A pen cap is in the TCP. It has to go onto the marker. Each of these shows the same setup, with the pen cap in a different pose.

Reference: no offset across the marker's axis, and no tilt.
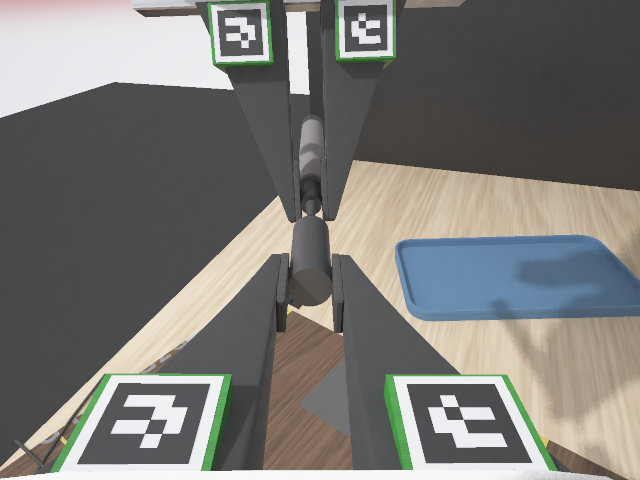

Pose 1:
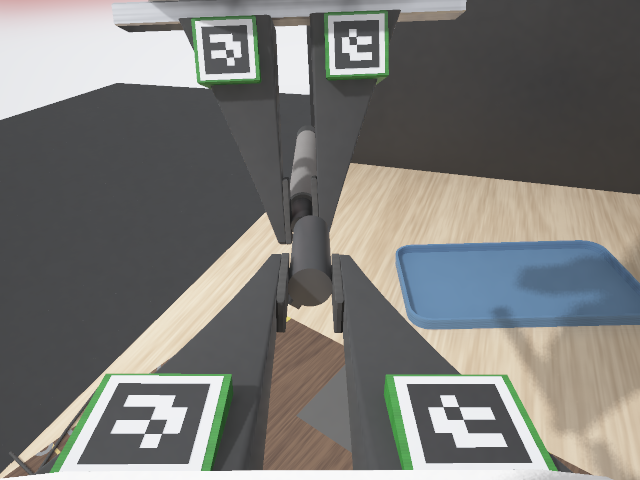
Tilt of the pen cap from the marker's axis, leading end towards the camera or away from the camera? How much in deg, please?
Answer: 0.0 degrees
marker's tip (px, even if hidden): (300, 241)
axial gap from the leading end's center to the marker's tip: 1 mm

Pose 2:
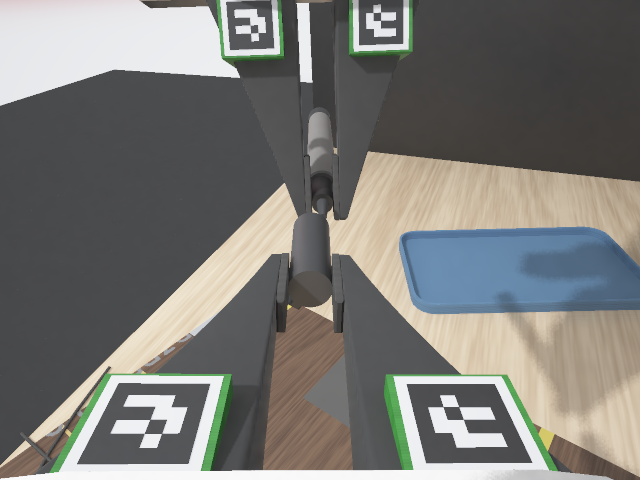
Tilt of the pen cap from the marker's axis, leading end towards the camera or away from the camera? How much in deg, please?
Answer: towards, 1.5 degrees
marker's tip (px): (322, 217)
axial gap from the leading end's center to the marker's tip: 6 mm

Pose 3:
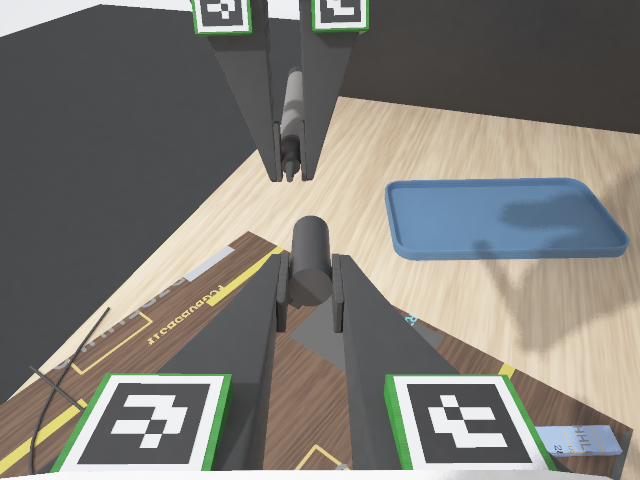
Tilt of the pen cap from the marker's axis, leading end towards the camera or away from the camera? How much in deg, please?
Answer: away, 8.1 degrees
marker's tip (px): (289, 179)
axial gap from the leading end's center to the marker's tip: 28 mm

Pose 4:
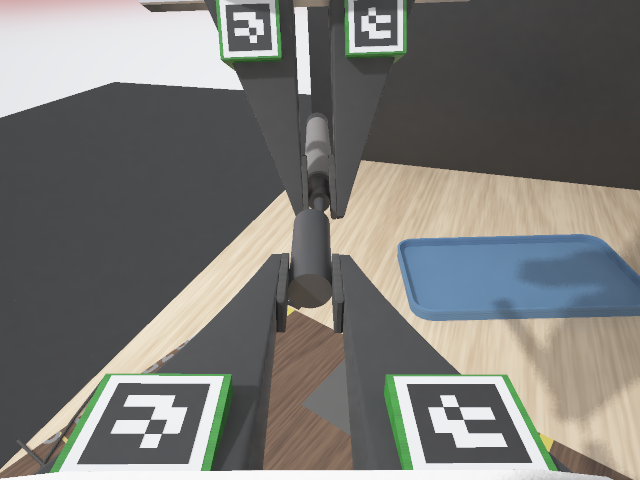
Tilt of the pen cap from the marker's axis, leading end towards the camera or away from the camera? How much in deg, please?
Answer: towards, 6.6 degrees
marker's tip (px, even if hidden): (319, 215)
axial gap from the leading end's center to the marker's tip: 8 mm

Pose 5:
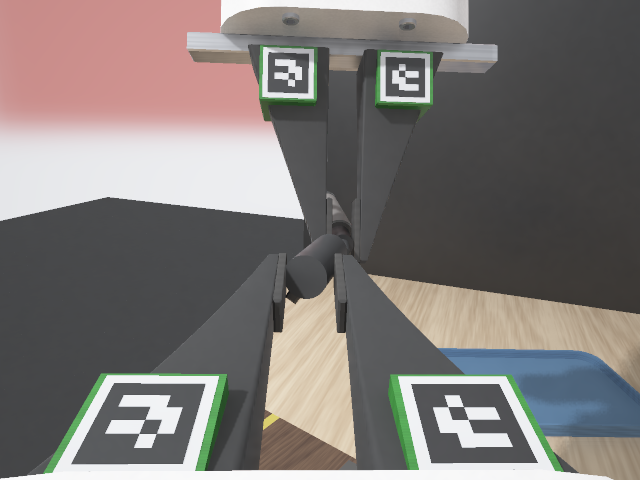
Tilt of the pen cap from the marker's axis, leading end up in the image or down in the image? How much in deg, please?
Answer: down, 1.3 degrees
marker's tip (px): (345, 252)
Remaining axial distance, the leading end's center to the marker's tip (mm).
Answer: Can't tell exactly when looking along the axis: probably 0 to 3 mm. A side view would settle it.

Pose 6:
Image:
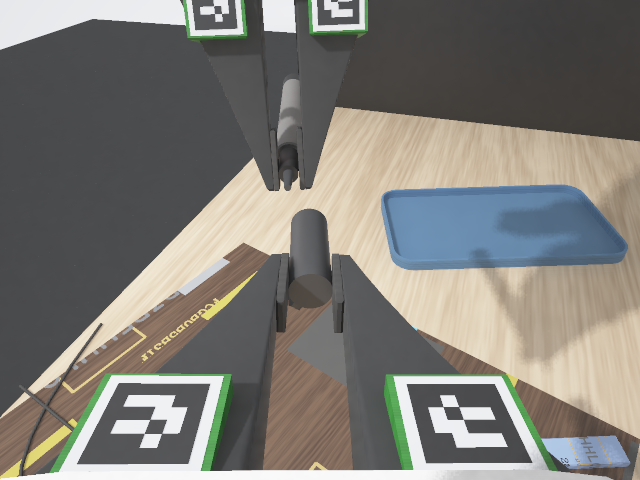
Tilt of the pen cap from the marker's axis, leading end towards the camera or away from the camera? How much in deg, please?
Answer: 0.0 degrees
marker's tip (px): (287, 187)
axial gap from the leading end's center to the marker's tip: 21 mm

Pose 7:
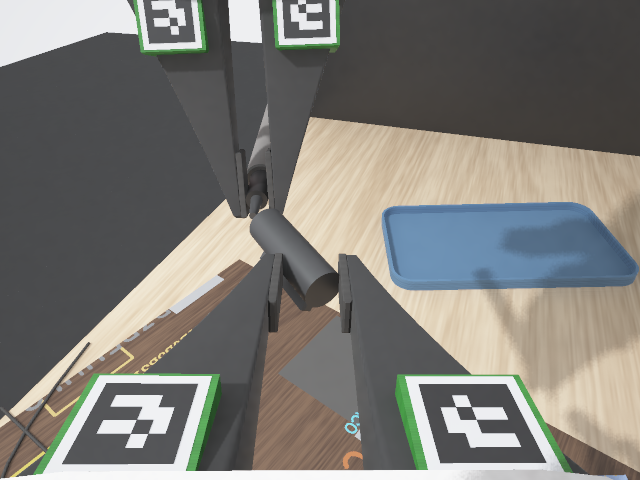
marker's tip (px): (253, 216)
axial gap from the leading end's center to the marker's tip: 8 mm
